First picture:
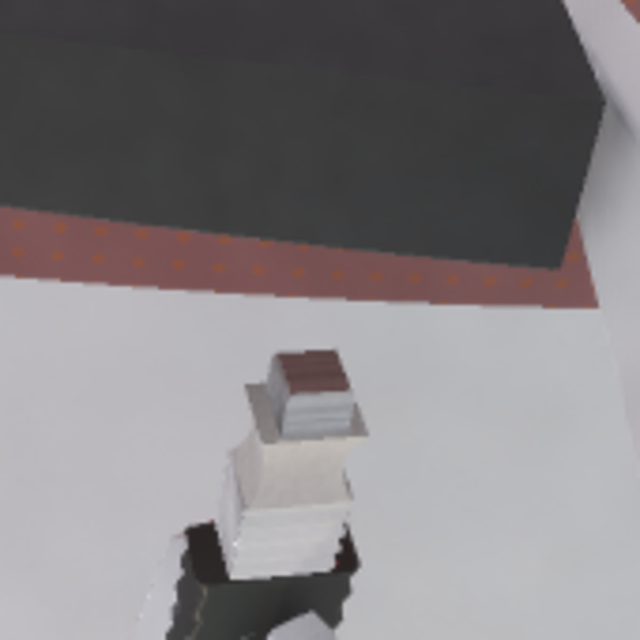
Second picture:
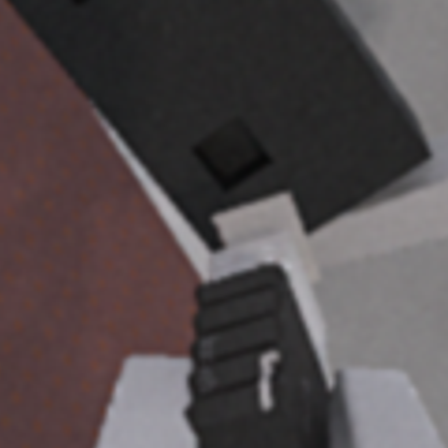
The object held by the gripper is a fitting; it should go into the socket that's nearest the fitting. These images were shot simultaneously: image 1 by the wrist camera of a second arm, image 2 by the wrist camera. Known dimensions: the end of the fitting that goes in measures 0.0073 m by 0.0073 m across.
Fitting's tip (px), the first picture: (314, 371)
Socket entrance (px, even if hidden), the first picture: (355, 120)

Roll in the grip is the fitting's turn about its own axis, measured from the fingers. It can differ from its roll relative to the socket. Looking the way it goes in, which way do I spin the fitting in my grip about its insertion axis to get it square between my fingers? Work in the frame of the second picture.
Clockwise

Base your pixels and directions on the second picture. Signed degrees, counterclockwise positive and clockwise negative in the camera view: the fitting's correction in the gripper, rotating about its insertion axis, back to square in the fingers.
-23.8°
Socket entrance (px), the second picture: (231, 155)

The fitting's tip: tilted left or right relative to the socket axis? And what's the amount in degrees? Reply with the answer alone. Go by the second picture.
2.2° right
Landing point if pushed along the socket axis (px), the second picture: (258, 140)
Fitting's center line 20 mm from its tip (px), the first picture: (284, 501)
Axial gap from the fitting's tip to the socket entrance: 27.2 mm

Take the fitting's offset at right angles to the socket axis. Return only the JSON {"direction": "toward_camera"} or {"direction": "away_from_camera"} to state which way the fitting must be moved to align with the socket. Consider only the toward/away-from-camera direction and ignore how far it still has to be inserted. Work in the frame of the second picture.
{"direction": "away_from_camera"}
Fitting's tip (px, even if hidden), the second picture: (267, 226)
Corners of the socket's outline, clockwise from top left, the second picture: (190, 149), (238, 117), (272, 162), (224, 193)

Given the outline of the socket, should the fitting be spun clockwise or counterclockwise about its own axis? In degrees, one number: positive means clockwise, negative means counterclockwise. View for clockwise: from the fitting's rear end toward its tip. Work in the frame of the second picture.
-15.1
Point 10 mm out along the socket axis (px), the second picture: (233, 184)
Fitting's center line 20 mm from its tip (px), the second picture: (268, 312)
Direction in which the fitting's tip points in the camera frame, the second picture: [0.14, -0.52, 0.84]
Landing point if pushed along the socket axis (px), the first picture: (359, 142)
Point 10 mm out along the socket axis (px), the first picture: (339, 209)
